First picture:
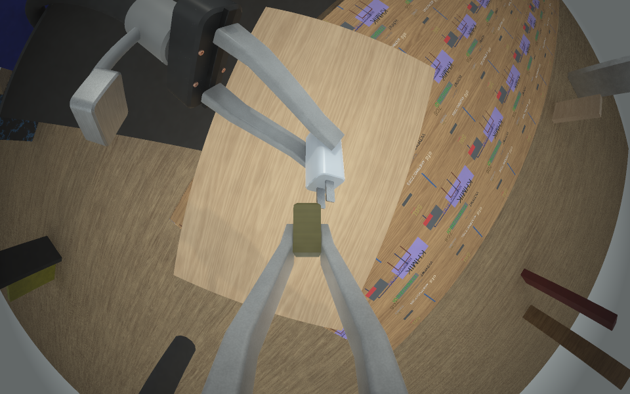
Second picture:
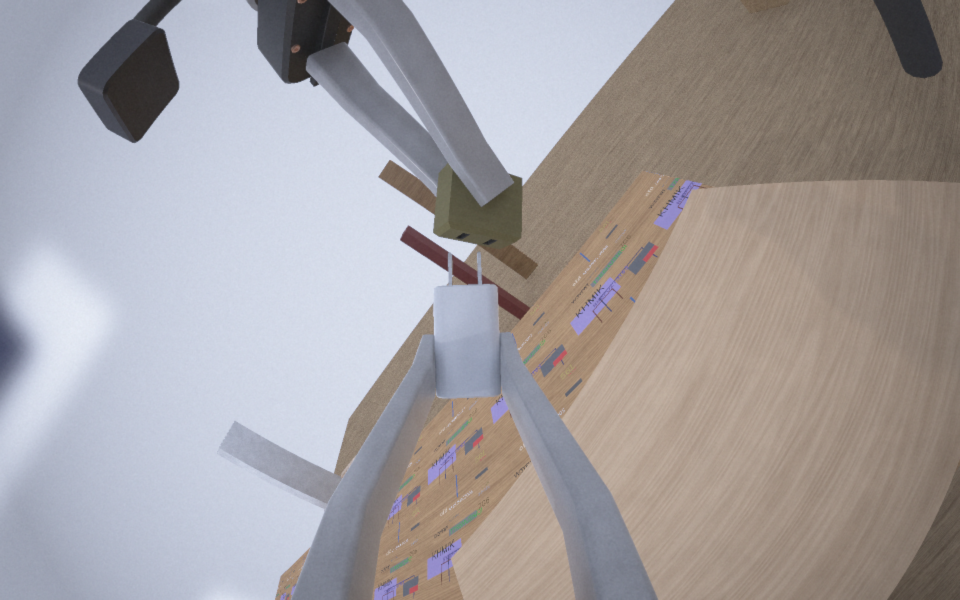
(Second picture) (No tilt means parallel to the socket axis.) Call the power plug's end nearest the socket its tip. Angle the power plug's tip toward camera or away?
away

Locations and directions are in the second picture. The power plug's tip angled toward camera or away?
toward

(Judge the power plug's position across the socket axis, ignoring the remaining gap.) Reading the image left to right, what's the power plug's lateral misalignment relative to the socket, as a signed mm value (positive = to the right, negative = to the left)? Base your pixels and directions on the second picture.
-4.7 mm

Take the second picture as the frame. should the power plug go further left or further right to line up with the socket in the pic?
further right

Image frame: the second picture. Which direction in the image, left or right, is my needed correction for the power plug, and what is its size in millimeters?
Right, 4.7 mm

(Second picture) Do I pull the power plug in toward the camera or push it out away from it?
Pull it in toward the camera, 11.6 mm.

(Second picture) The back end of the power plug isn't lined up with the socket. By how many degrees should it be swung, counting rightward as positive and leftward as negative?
-5.2°

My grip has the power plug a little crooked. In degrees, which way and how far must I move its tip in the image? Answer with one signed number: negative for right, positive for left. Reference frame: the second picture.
-5.2°
